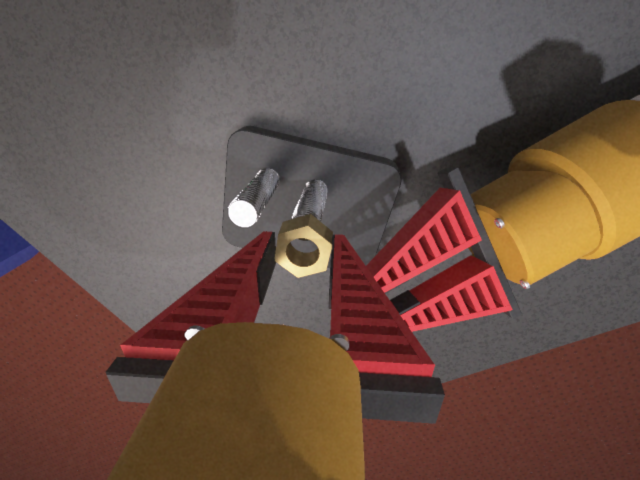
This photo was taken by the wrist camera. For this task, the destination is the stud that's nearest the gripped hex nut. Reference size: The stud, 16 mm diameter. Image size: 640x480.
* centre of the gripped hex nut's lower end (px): [305, 239]
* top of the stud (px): [303, 228]
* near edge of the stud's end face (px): [307, 216]
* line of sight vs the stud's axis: 28 degrees
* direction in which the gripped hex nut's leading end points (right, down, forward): [0.06, -0.49, 0.87]
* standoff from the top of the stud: 4.2 mm
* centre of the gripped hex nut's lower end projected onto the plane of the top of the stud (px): [306, 235]
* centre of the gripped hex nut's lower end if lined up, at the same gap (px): [302, 232]
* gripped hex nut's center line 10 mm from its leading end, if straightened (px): [302, 249]
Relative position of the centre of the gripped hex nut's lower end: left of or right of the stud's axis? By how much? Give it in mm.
2.4 mm right
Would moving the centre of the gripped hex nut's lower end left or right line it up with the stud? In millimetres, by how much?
2.4 mm left
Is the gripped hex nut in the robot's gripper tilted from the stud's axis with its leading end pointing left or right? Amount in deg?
2 degrees left
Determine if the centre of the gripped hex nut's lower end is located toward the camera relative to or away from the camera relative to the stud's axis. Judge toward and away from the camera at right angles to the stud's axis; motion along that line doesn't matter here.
away
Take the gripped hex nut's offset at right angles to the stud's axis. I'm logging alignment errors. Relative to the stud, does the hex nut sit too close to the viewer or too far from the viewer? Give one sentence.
It sits too far from the viewer.
